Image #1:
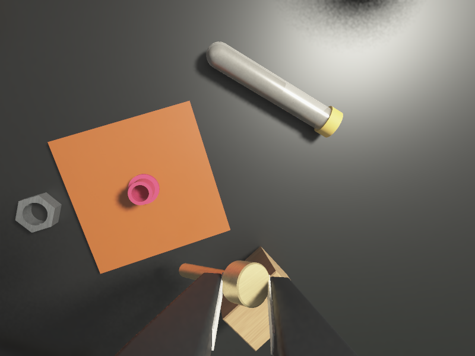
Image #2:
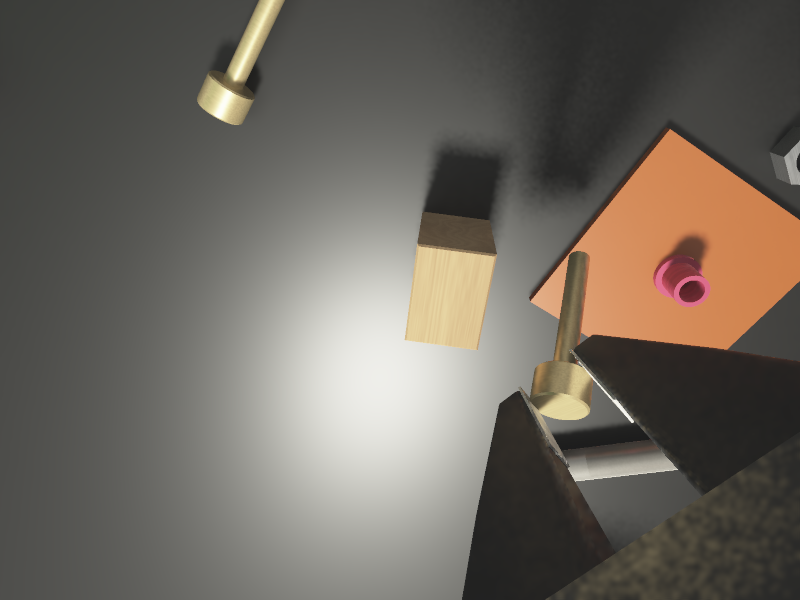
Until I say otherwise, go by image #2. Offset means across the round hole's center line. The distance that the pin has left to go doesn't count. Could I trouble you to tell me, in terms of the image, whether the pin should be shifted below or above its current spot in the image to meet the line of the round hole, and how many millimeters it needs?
Below, 13.0 mm
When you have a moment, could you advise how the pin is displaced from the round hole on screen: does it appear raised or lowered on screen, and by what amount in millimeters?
Raised, 13.0 mm
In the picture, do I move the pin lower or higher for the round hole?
Move it lower in the picture.
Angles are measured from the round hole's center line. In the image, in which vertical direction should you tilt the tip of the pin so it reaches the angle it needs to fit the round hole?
Down
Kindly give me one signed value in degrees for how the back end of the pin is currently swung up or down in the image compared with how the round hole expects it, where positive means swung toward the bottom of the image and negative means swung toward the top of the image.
+30°
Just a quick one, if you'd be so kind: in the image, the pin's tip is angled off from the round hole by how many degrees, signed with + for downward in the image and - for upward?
-30°
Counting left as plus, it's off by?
38.7 mm
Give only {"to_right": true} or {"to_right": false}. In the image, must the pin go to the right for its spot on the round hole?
{"to_right": true}
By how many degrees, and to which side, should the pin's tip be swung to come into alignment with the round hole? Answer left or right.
12 degrees, left
